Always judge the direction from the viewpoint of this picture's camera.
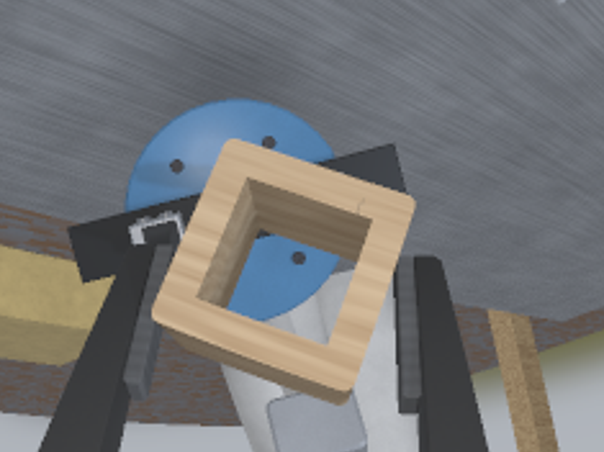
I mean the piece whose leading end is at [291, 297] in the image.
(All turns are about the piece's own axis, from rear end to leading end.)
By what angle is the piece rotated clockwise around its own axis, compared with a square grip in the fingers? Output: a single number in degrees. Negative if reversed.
18
